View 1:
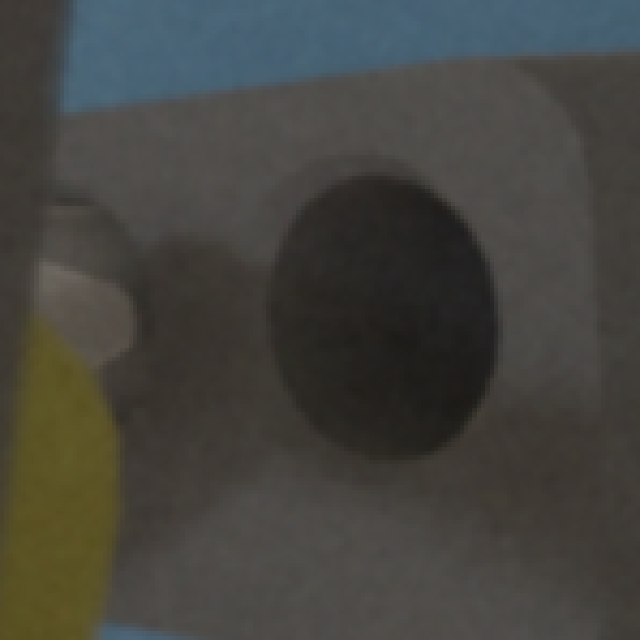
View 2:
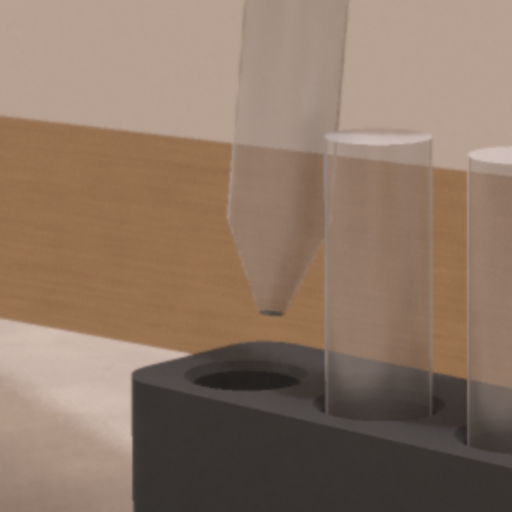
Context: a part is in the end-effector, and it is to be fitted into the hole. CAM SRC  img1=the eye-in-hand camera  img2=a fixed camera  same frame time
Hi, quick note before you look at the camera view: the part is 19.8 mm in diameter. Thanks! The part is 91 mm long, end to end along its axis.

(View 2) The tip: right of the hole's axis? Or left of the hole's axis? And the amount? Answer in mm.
Right, 4.9 mm
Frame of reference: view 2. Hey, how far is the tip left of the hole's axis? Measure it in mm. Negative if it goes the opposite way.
-4.9
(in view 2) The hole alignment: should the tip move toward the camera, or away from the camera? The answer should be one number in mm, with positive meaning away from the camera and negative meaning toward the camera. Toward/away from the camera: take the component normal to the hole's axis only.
5.5
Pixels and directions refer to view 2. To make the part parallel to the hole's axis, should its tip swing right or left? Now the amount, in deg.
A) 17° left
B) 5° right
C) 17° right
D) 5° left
B
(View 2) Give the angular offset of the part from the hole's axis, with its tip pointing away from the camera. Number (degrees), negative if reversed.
-1
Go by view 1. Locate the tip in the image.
(113, 317)
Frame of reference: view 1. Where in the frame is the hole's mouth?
(354, 319)
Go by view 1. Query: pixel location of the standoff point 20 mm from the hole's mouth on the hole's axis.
(100, 334)
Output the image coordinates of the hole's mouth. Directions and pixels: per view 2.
(246, 375)
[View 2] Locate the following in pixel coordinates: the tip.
(271, 313)
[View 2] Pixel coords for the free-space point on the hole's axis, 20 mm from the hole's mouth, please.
(245, 273)
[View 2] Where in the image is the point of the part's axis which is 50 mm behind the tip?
(292, 54)
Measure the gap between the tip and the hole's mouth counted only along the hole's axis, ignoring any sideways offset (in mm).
13.5 mm
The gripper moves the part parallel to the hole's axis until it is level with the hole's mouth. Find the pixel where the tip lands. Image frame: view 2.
(271, 382)
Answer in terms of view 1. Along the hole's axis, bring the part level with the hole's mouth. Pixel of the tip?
(277, 308)
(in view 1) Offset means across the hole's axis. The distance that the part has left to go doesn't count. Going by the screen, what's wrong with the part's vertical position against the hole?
It's high
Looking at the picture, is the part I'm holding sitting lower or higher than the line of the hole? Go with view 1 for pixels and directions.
higher
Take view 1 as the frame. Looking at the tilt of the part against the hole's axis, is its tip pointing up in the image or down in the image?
Up
